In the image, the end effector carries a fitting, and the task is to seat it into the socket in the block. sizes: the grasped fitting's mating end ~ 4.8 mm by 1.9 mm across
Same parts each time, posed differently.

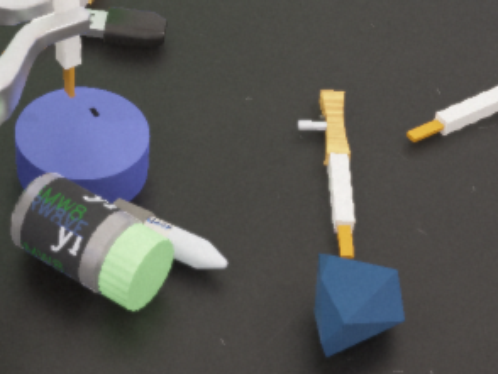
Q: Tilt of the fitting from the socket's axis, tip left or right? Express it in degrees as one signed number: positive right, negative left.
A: 1

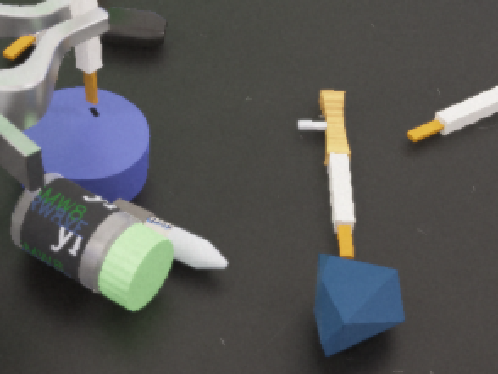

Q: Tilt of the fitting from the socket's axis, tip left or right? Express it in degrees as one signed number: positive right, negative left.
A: 4

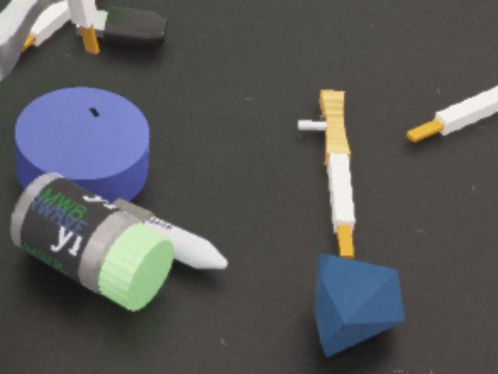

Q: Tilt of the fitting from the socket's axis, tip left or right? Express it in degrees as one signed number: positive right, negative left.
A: 10

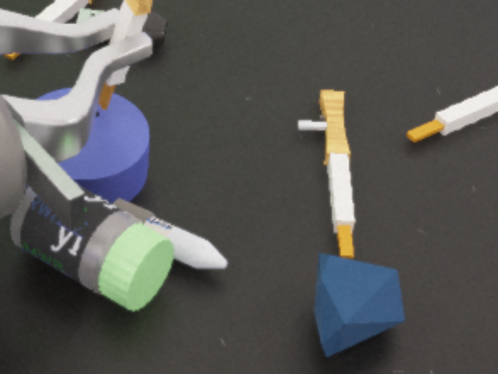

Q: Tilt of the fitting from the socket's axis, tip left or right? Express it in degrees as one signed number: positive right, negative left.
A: -13
